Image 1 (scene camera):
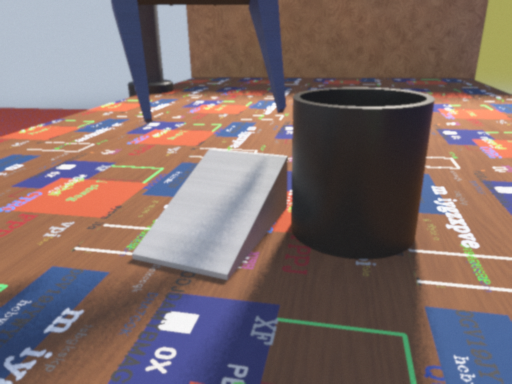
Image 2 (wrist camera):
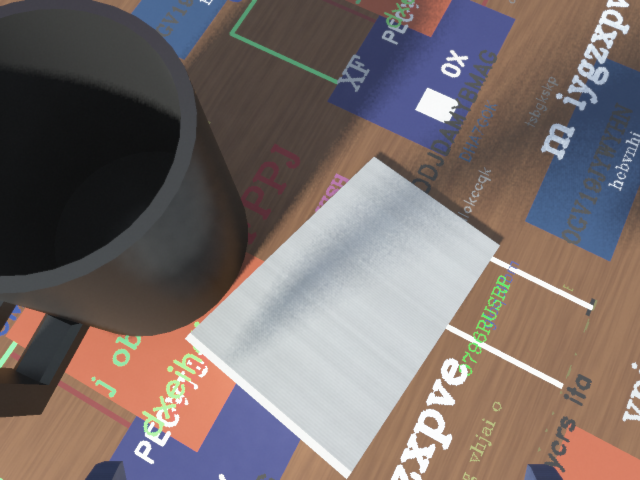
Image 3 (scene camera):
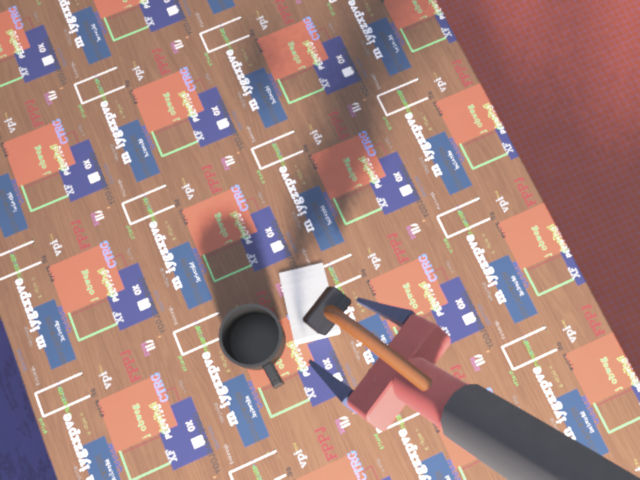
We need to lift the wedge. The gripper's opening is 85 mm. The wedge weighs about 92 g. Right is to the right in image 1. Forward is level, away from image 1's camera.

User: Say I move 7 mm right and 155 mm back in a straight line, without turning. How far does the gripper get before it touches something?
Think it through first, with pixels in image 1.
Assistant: Path of the gripper's tip: (218, 115) to (197, 211)
Height above the table: 60 mm to 60 mm
After 49 mm, a finger hits the mug at (295, 120).
Answer: About 49 mm
